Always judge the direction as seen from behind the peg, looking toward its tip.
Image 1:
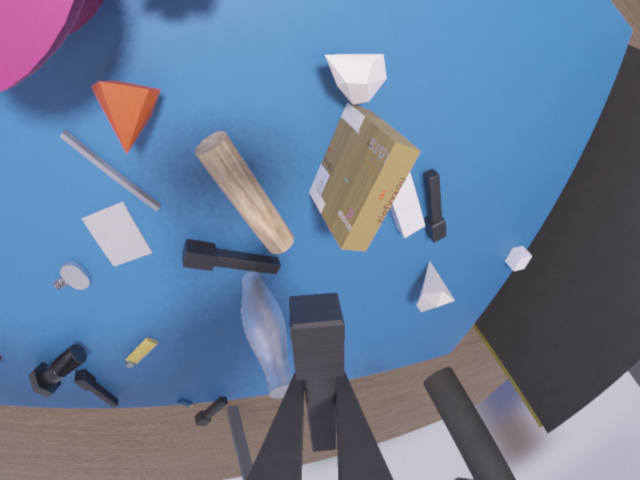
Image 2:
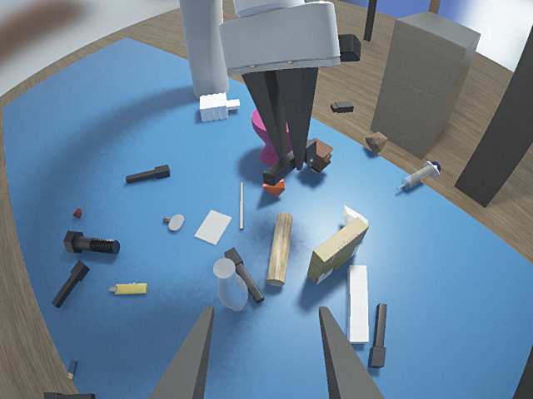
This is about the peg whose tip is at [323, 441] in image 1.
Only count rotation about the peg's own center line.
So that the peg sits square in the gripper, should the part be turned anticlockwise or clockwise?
clockwise
